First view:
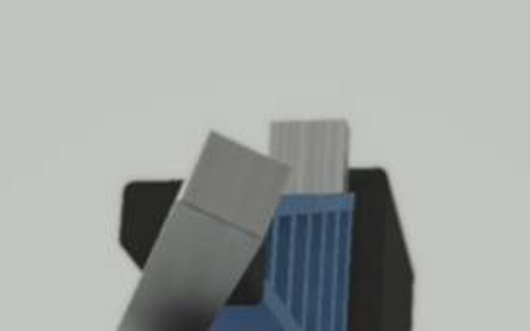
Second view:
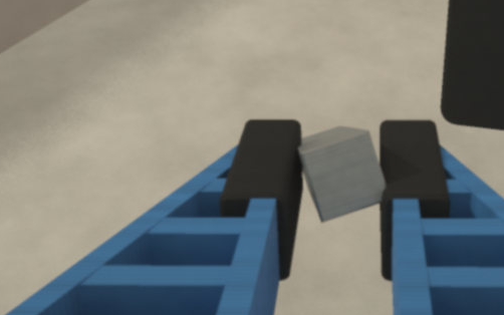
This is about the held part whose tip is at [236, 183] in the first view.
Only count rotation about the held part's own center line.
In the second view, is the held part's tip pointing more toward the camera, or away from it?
Away
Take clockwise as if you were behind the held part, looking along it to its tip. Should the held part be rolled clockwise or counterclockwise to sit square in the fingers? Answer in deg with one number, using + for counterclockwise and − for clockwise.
-18
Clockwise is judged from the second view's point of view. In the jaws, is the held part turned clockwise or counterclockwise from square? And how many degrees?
18° counterclockwise
